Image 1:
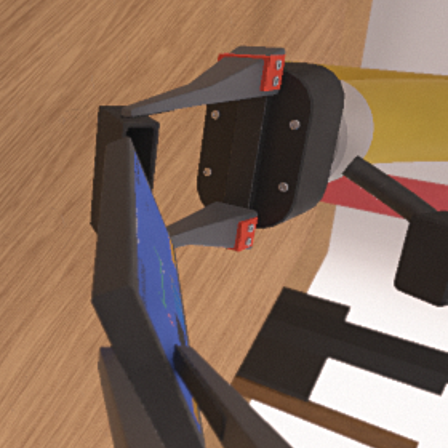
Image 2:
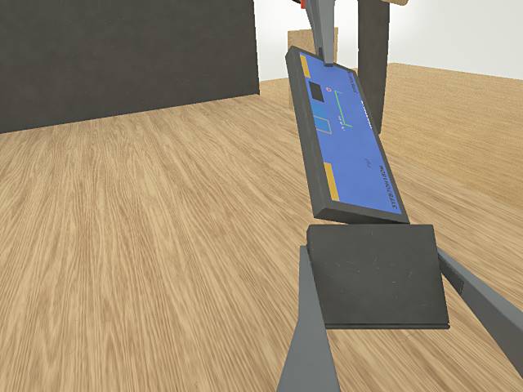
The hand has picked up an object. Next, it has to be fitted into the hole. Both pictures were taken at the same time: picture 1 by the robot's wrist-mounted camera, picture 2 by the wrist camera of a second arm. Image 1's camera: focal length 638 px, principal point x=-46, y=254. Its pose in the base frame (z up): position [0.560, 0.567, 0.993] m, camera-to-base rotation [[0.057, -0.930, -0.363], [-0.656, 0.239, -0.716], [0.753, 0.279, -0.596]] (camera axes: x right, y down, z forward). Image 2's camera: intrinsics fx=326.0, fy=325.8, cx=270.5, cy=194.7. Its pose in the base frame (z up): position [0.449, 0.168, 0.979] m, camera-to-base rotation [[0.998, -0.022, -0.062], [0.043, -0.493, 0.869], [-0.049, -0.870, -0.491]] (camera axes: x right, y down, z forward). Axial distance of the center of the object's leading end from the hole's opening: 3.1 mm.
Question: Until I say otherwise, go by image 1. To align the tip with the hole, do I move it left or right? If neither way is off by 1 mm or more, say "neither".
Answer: left
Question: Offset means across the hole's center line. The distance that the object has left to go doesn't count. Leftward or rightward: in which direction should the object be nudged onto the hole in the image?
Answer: Leftward
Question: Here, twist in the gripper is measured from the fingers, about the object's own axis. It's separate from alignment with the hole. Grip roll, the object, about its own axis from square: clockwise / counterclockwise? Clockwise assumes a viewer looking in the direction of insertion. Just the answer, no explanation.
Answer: counterclockwise
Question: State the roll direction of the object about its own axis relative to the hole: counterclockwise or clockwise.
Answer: counterclockwise
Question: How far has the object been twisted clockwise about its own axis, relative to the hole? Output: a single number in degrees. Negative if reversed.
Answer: -26
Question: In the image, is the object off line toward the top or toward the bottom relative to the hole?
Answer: Toward the bottom
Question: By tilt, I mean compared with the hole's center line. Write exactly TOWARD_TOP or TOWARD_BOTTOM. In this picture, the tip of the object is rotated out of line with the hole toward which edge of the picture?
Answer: TOWARD_TOP
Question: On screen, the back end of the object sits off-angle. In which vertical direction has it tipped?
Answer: Down
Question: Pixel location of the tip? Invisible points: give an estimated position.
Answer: x=140, y=198
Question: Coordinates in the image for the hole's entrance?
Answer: x=134, y=193
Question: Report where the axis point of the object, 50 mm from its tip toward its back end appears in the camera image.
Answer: x=143, y=247
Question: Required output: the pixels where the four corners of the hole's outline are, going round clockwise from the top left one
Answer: x=127, y=127, x=154, y=127, x=141, y=254, x=116, y=254
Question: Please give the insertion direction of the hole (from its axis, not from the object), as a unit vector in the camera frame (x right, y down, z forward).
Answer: [0.00, -0.36, 0.93]
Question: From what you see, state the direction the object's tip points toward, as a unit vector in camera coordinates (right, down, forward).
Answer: [0.23, -0.43, 0.87]
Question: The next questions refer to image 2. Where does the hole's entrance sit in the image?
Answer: x=367, y=227
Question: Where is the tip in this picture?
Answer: x=364, y=221
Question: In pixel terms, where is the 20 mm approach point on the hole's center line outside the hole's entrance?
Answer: x=363, y=191
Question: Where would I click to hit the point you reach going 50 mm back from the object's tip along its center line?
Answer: x=344, y=148
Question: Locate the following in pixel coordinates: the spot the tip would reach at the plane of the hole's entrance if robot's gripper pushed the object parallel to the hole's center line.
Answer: x=364, y=226
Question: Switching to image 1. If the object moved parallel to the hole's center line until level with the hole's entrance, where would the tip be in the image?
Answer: x=138, y=197
